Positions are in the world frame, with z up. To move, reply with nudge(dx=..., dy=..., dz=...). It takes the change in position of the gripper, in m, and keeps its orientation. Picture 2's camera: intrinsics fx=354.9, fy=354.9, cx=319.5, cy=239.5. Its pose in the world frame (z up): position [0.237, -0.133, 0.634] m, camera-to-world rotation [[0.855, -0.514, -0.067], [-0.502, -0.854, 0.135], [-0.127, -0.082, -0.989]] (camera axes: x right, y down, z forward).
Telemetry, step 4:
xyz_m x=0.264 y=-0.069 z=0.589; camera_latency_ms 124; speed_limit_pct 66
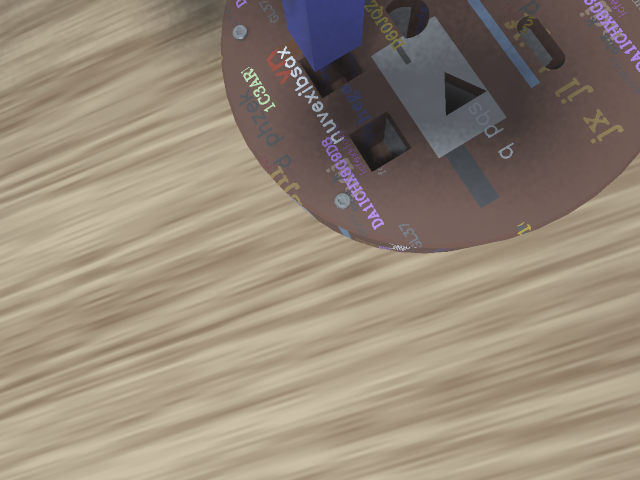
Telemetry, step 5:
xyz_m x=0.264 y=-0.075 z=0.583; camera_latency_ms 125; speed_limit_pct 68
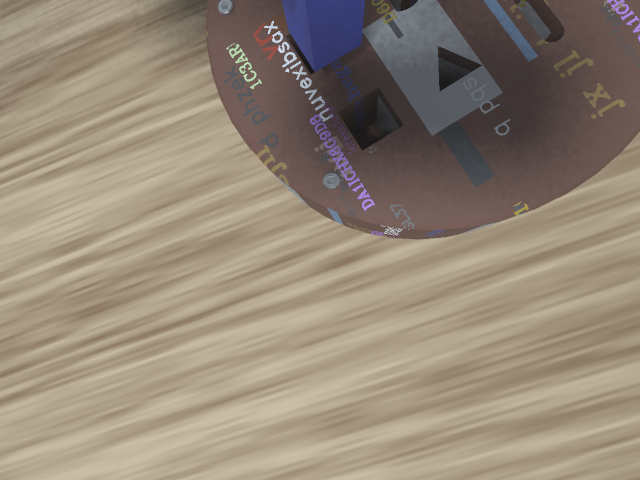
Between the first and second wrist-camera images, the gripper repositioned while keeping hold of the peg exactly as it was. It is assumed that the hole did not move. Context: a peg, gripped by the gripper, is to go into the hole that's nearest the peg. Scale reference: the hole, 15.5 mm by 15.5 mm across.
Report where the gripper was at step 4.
x=0.264 y=-0.069 z=0.589

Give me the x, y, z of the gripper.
x=0.264 y=-0.075 z=0.583

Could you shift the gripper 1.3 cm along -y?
nudge(dx=0.000, dy=-0.013, dz=0.000)

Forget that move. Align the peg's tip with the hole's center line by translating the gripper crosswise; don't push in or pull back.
nudge(dx=0.000, dy=0.006, dz=0.000)
